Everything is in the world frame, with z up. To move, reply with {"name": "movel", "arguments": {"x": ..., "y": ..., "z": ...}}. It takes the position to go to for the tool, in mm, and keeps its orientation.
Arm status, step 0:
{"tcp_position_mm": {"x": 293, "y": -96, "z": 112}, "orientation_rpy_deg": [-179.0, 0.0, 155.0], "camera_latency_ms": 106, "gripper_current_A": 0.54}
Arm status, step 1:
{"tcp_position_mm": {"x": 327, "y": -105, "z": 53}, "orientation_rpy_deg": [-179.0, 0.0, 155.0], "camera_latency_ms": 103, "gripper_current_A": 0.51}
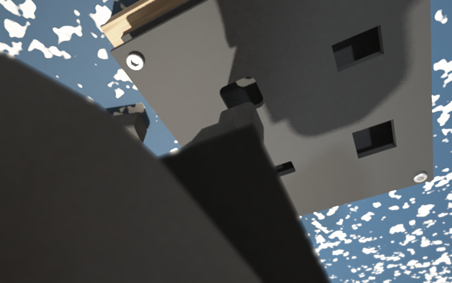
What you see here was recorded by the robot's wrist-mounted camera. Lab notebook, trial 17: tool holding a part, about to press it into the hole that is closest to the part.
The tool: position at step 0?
{"x": 293, "y": -96, "z": 112}
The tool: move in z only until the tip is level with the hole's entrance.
{"name": "movel", "arguments": {"x": 327, "y": -105, "z": 42}}
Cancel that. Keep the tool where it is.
{"name": "movel", "arguments": {"x": 327, "y": -105, "z": 53}}
